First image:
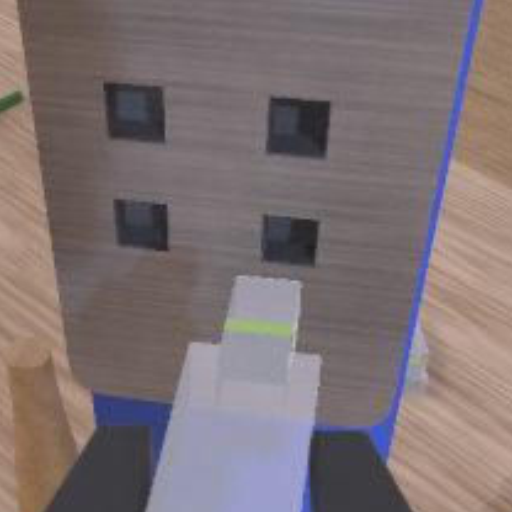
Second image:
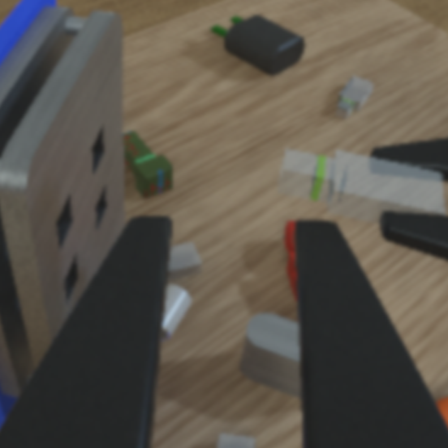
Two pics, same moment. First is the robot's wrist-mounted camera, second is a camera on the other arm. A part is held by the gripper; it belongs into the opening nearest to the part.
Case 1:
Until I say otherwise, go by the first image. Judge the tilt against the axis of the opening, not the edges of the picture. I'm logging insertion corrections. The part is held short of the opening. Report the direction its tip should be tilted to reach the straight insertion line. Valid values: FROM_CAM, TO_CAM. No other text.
FROM_CAM
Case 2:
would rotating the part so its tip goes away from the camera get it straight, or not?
yes
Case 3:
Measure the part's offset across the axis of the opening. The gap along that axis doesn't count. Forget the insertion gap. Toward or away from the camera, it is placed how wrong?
Too much toward the camera
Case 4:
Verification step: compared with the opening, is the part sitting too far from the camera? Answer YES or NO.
NO
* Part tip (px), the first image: [267, 302]
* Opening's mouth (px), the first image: [297, 128]
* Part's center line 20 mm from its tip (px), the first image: [246, 413]
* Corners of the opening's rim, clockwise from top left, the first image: [270, 98], [329, 103], [324, 157], [267, 152]
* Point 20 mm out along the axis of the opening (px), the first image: [280, 196]
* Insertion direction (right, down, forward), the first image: [0.20, -0.75, 0.63]
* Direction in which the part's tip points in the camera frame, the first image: [0.17, -0.77, 0.61]
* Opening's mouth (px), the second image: [98, 150]
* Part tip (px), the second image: [281, 170]
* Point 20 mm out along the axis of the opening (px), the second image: [172, 162]
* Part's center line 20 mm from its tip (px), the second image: [356, 186]
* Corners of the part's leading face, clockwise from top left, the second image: [285, 149], [282, 169], [277, 191], [280, 171]
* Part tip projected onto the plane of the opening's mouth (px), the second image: [100, 138]
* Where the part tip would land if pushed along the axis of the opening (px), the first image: [311, 116]
